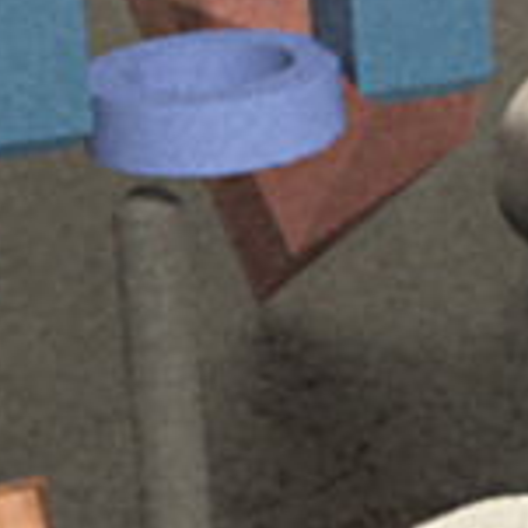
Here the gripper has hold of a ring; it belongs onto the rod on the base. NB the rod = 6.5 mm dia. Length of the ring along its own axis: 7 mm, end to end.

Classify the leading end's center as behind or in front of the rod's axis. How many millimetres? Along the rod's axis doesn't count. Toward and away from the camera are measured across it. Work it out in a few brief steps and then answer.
Leading end at (215, 135), rod at (146, 190)
Gap along the axis ≈ 3.5 mm
Pushed straight on, it lands at (218, 172)
Its miss has a component of 10.2 px away from the viewer
Scale that way ≈ 3.45 px/mm
Offset = 10.2 / 3.45 = 3.0 mm
Answer: 3.0 mm behind

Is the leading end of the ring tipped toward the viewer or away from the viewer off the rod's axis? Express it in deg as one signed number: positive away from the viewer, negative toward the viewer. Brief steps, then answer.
If it were straight, the ring would be seen about 73° from end-on
It's seen about 73° from end-on
Its tail end leans 73 - 73 = 0°
Answer: 0

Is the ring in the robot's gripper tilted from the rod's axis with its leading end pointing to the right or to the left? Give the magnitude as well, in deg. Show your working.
Leading end at (215, 135)
10 mm back along its center line: (206, 30)
If it were straight, that would be at (206, 30)
The difference has a component of 0.0 px to the right
At about 10.97 px/mm, that's 0.0 / 10.97 = 0.0 mm
Its tail end leans asin(0.0 / 10) = 0° that way
Answer: 0°
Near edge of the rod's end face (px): (146, 196)
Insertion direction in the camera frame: [0.07, 0.99, 0.15]
